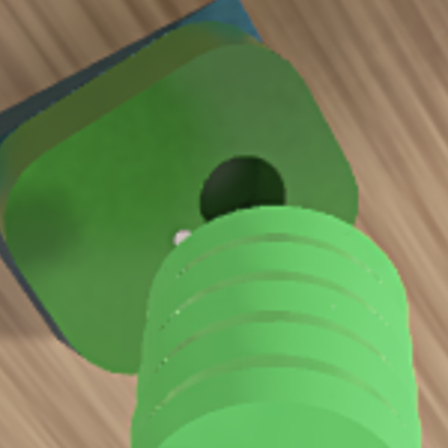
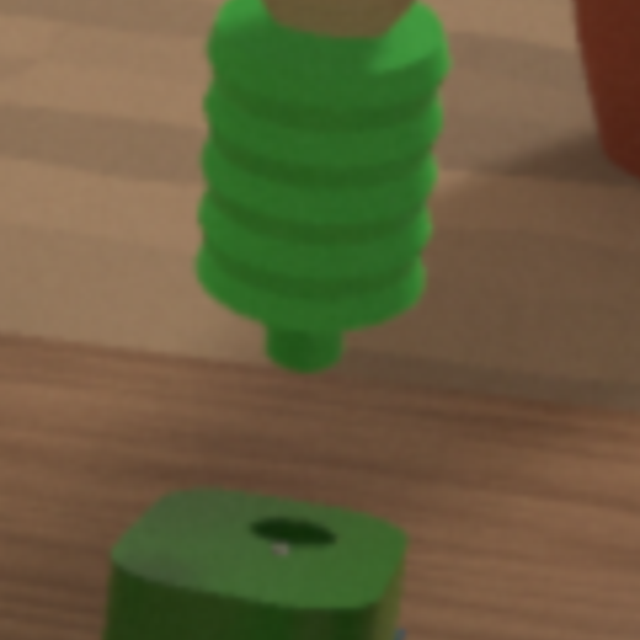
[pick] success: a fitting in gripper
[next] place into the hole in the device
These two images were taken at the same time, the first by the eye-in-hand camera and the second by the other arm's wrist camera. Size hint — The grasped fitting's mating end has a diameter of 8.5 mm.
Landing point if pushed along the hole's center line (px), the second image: (281, 536)

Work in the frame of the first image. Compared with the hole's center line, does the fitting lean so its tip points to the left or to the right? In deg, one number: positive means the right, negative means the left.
17

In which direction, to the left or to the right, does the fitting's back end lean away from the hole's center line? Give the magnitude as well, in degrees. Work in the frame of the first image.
17° left
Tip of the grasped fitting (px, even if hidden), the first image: (278, 264)
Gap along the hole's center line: 20.7 mm
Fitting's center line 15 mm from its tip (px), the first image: (277, 349)
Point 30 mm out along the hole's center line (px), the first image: (332, 291)
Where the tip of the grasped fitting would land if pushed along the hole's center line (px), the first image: (222, 203)
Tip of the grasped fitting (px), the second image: (302, 351)

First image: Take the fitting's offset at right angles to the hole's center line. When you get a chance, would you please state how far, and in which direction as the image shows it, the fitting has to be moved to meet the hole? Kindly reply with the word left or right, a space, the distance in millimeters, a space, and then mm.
right 2.4 mm
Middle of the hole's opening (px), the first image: (243, 199)
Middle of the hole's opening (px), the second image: (293, 532)
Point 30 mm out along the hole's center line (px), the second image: (324, 264)
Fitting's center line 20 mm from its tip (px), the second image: (316, 188)

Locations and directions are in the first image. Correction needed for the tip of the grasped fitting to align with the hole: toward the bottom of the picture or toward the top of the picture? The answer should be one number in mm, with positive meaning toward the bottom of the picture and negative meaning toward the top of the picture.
-0.2

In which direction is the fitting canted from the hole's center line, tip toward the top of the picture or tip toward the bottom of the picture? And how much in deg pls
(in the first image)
11° up

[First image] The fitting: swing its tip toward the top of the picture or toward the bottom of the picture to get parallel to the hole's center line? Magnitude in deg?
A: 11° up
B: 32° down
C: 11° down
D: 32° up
C

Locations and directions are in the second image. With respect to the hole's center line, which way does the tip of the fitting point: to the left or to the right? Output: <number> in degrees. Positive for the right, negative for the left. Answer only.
1

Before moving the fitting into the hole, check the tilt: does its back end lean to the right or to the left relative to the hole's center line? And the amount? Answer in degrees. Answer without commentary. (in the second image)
1° left
